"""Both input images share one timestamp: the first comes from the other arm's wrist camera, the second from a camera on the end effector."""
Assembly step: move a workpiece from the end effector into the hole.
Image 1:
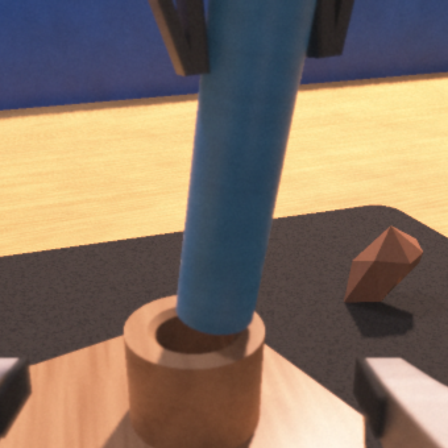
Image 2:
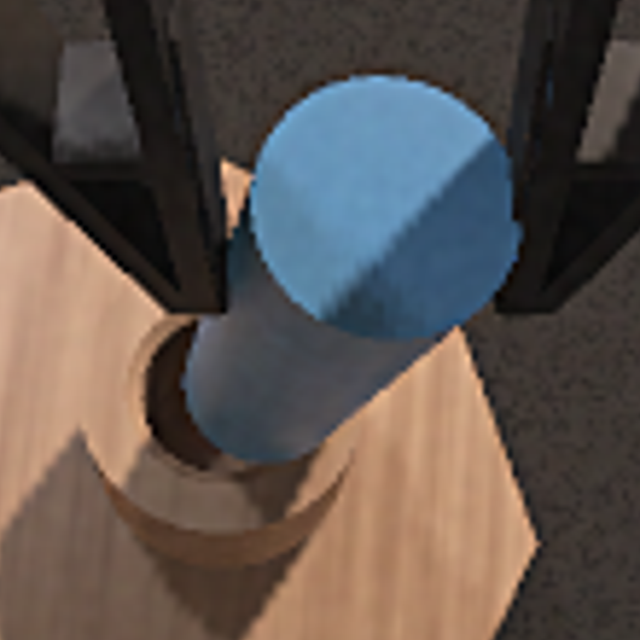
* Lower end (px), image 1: [214, 310]
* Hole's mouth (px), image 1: [194, 327]
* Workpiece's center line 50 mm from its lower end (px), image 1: [245, 111]
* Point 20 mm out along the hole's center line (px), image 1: [193, 255]
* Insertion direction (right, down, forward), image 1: [-0.01, 0.86, 0.51]
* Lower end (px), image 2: [266, 382]
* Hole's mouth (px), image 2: [222, 389]
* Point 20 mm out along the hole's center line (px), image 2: [221, 340]
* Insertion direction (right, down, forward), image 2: [-0.08, 0.21, 0.97]
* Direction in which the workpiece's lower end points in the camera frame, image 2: [-0.17, 0.10, 0.98]
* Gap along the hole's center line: 4.3 mm
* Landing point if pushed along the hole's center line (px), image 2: [265, 392]
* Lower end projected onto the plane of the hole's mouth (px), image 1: [214, 325]

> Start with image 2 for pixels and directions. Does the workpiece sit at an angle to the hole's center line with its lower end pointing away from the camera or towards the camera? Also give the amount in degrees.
Away, 6.2 degrees

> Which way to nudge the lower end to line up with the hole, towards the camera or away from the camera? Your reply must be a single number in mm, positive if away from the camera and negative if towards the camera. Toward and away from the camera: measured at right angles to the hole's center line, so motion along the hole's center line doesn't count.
0.1

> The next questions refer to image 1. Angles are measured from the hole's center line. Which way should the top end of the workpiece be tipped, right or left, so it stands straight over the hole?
It should be tipped left.

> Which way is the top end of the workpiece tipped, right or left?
It's tipped right.
